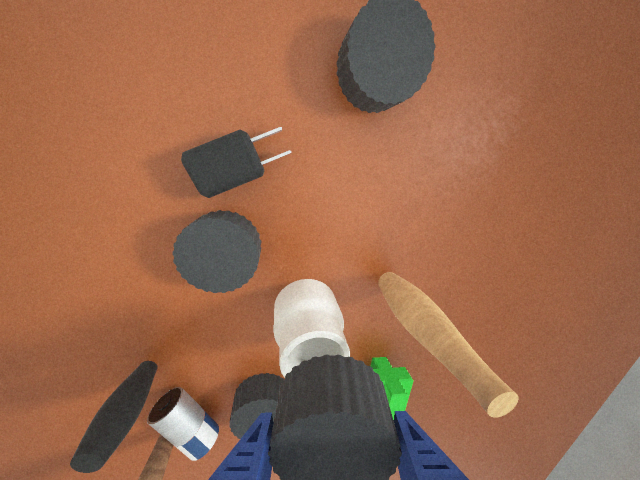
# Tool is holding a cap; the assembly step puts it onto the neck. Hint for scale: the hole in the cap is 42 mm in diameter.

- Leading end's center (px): (331, 395)
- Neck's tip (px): (315, 361)
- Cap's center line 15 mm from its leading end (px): (333, 433)
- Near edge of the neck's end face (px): (310, 334)
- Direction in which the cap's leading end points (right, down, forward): [0.01, -0.32, 0.95]
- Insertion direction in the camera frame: [-0.17, -0.31, 0.94]
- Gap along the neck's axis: 27 mm
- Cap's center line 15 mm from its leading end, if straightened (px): (340, 432)
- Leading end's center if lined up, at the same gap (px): (325, 409)
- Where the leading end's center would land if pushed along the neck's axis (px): (321, 349)

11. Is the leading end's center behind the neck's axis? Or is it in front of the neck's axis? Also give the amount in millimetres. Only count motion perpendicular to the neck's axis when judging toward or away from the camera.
7 mm in front

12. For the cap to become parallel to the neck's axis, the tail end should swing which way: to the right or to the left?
Right

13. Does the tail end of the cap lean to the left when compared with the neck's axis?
Yes
